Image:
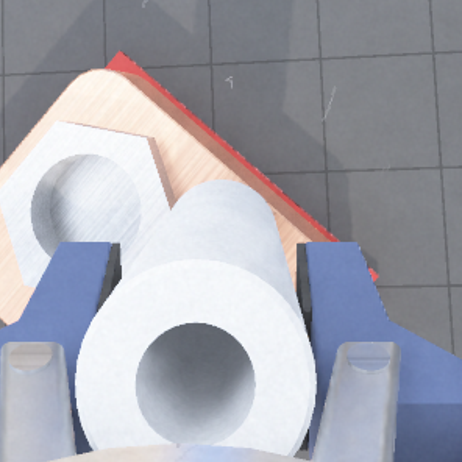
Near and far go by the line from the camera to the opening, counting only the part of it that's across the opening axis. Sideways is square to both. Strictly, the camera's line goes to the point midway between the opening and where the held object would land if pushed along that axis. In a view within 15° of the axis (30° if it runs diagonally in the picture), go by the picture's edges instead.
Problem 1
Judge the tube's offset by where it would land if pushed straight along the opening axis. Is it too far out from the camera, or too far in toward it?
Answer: Too far in toward the camera, 26 mm.
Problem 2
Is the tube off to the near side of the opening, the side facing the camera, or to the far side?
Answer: near
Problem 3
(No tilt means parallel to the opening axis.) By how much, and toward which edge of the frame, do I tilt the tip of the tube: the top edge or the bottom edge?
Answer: 4° toward the bottom edge
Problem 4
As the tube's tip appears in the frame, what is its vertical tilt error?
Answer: Tip tilted up
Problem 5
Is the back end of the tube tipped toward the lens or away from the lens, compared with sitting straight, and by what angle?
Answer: Toward the lens, 8°
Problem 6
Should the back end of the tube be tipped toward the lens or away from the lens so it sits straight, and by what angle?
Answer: Away from the lens, 8°
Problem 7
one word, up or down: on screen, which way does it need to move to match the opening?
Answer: up
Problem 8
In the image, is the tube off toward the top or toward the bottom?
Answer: Bottom
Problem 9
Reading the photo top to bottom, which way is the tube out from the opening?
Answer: Toward the bottom
